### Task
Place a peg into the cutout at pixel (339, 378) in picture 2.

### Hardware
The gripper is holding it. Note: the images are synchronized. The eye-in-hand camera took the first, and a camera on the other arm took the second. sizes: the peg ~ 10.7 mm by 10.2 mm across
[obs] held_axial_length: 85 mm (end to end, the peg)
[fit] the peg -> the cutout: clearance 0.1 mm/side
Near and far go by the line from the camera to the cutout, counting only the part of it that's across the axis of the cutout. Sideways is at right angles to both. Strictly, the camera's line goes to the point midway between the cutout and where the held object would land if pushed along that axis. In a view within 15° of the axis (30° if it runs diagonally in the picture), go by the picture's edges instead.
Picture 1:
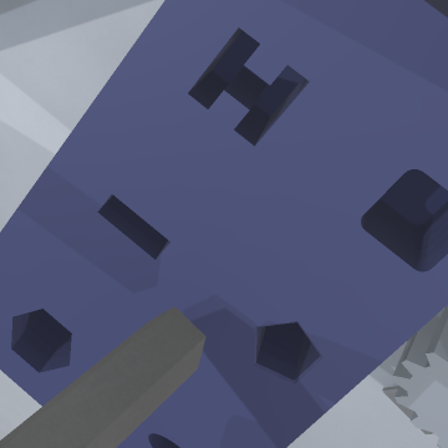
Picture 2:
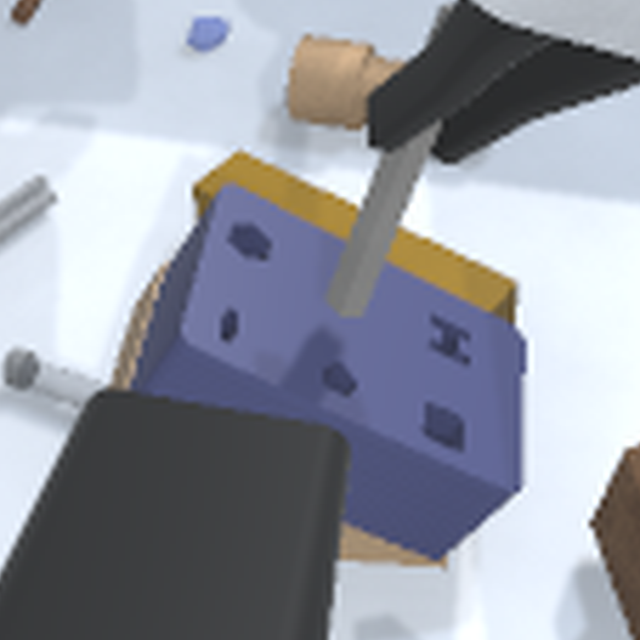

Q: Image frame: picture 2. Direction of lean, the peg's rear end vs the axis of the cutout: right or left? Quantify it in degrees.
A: 16 deg left
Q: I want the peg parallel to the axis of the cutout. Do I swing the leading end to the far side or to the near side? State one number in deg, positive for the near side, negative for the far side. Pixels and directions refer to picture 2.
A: -8
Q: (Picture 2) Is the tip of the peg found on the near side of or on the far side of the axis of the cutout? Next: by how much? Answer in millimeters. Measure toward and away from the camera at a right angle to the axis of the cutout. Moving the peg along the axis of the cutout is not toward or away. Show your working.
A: Picture 2: leading end at [344, 305], cutout at [339, 378]
Picture 1: leading end at [177, 338], cutout at [284, 351]
Let g be the gap along the axis, d the offset away from picture 2's camera, and s the offset to the right in picture 2
s ≈ -11.2 mm
In picture 2 it looks 14.8 mm out along the axis: 0.74 g + 0.67 d + 0.01 s = 14.8
In picture 1 it looks 2.9 mm out along the axis: 0.53 g - 0.65 d - 0.55 s = 2.9
Solving: g = 9.0 mm, d = 12.3 mm
Final answer: 12.3 mm to the far side
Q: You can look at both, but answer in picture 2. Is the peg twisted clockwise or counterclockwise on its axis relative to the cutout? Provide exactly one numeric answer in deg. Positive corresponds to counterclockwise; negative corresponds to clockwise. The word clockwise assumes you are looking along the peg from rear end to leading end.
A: 23
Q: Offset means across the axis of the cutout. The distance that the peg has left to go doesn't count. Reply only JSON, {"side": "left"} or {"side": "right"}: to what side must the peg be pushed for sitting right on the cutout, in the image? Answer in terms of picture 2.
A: {"side": "right"}
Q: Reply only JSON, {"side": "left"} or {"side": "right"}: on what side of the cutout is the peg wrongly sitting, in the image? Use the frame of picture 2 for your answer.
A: {"side": "left"}
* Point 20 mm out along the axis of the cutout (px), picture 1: [267, 425]
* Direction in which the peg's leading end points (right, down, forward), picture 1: [0.61, -0.24, 0.75]
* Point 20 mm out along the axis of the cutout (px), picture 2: [379, 333]
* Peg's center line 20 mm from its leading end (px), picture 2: [370, 241]
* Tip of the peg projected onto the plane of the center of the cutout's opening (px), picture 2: [327, 326]
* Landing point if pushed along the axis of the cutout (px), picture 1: [190, 310]
